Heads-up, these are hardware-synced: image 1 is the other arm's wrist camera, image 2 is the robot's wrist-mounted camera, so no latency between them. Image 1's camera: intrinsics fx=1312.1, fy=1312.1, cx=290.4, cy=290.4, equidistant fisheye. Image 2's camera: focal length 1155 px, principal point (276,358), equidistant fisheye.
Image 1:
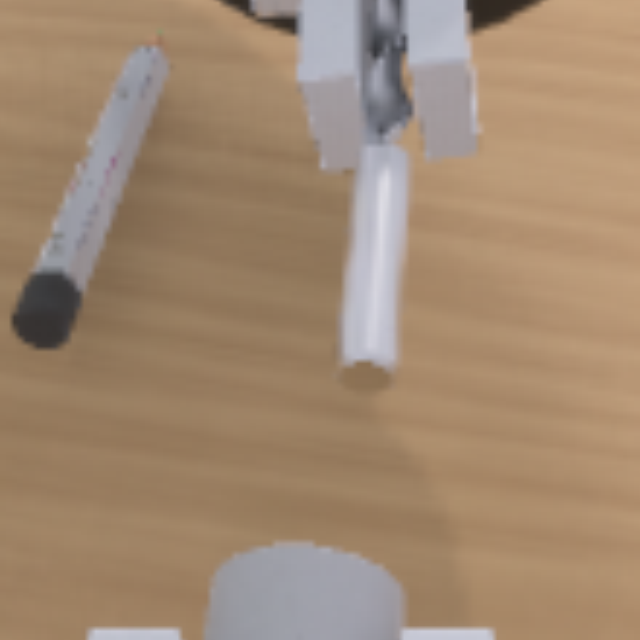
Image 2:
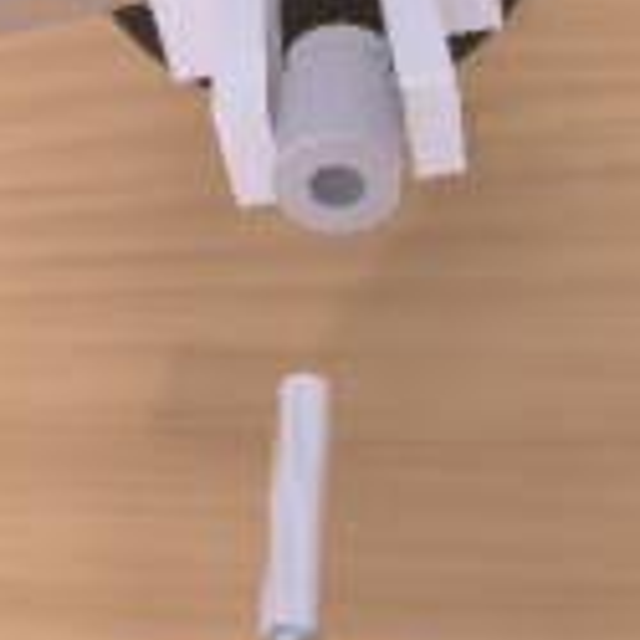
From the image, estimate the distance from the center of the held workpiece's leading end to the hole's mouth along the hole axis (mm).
25.4 mm
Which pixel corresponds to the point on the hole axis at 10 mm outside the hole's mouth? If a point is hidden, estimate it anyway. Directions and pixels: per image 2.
(333,247)
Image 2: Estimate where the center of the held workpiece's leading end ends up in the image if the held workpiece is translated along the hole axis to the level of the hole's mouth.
(317,221)
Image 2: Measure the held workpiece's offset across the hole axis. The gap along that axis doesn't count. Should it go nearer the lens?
Yes
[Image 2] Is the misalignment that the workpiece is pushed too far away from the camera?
Yes
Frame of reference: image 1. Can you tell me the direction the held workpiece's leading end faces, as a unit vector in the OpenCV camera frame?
[-0.10, 0.75, -0.66]
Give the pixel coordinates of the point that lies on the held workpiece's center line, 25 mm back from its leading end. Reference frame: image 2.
(291,602)
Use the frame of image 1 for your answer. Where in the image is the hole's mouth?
(308,591)
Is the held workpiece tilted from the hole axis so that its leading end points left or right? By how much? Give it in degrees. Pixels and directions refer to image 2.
right, 0.3 degrees
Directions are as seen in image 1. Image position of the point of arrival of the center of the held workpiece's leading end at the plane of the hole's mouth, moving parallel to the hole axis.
(344,623)
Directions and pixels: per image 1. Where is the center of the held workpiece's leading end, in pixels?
(365,377)
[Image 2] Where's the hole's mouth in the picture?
(336,187)
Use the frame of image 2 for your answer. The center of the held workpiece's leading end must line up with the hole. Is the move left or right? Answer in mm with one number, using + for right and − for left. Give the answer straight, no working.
+1.9
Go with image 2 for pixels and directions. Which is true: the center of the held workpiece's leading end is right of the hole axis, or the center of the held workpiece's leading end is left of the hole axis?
left
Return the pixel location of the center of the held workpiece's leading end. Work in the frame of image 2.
(307,388)
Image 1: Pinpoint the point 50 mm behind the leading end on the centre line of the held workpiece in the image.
(392,43)
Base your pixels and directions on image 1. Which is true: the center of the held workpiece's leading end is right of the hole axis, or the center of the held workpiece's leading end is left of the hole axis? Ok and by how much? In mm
right, 3.1 mm
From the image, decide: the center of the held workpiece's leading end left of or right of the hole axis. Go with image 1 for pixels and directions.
right
